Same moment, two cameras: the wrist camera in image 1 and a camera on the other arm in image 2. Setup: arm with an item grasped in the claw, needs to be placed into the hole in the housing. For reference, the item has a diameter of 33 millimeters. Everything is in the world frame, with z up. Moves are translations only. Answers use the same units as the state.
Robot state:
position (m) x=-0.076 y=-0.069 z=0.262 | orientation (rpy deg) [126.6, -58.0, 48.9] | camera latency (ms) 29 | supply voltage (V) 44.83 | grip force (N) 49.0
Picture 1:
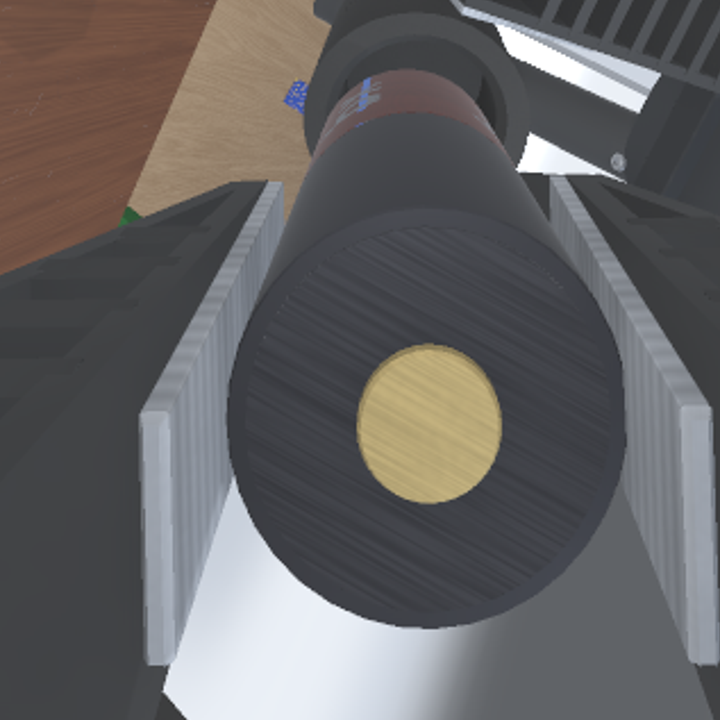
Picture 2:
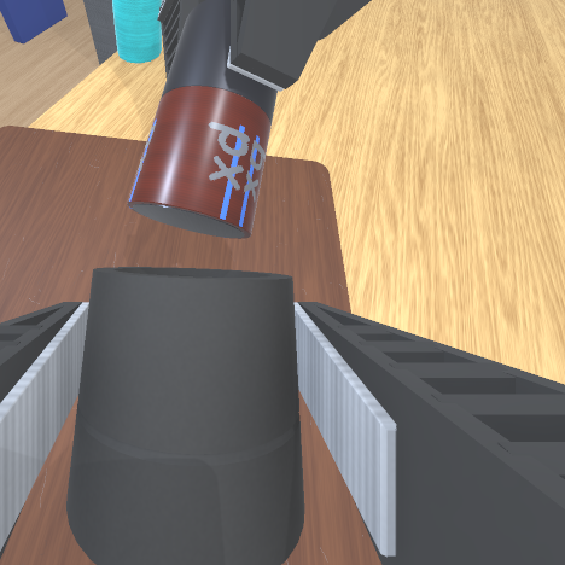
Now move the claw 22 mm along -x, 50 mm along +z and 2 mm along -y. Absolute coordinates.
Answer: x=-0.098 y=-0.071 z=0.312
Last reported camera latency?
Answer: 29 ms
